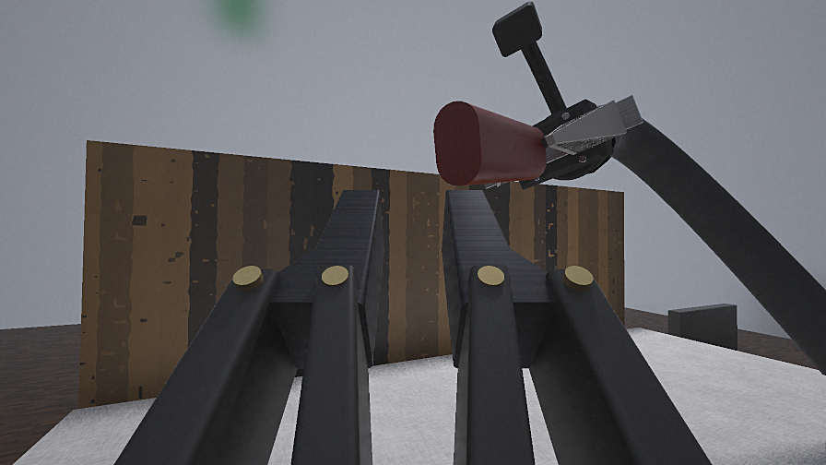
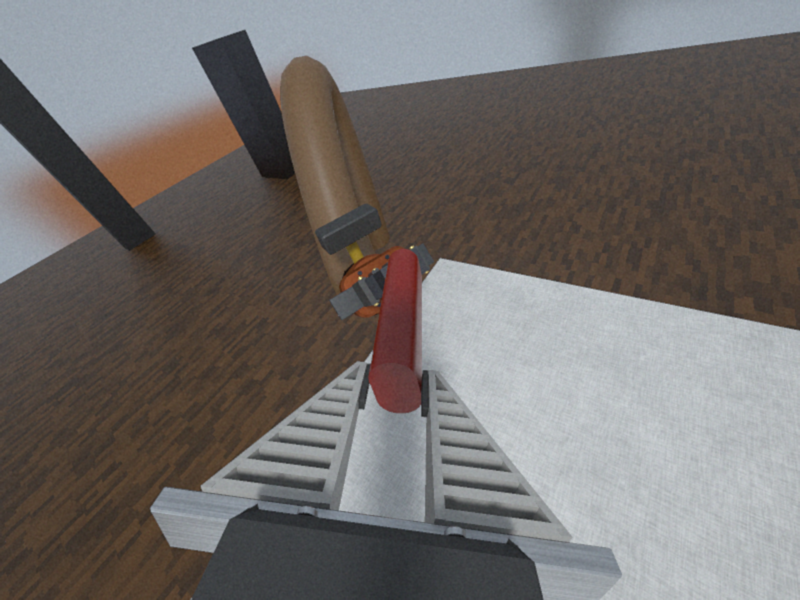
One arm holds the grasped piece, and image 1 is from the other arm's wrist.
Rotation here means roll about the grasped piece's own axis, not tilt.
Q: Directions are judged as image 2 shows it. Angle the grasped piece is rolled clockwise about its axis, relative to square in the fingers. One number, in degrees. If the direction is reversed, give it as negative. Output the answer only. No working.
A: -16
